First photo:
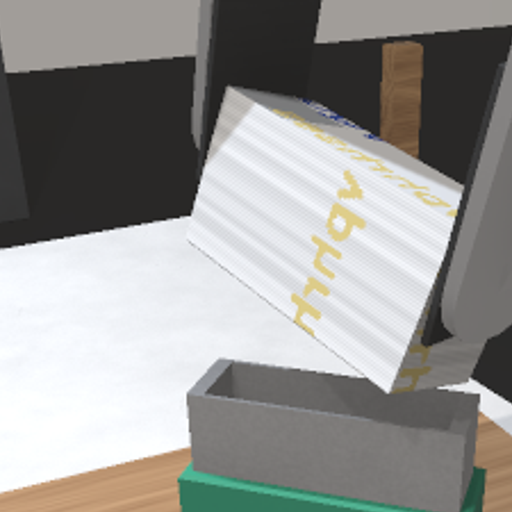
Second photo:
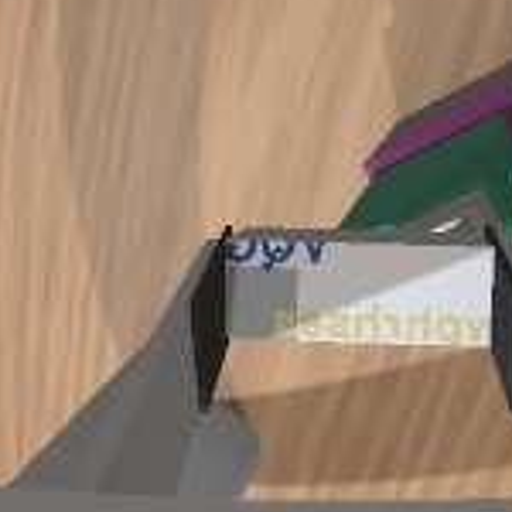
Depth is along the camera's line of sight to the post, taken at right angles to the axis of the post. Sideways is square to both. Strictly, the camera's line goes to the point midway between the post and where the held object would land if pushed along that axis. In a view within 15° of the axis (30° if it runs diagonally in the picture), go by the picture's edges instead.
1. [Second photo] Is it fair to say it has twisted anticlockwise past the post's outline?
No
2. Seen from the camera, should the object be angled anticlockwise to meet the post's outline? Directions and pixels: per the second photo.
Yes
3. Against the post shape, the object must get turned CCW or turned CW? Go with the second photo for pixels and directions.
CCW
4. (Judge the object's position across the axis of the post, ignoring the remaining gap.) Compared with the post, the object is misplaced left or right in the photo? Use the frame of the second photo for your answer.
Left
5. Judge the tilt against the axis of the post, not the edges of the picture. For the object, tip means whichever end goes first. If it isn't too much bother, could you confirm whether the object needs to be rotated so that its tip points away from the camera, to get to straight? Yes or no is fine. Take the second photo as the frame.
No
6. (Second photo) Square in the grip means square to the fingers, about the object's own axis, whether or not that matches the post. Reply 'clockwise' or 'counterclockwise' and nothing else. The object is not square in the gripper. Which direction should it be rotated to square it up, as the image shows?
counterclockwise
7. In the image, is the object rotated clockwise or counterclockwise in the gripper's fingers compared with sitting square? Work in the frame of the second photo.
clockwise
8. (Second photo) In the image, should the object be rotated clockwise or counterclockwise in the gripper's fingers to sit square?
counterclockwise
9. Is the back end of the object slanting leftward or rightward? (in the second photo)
It slants rightward.
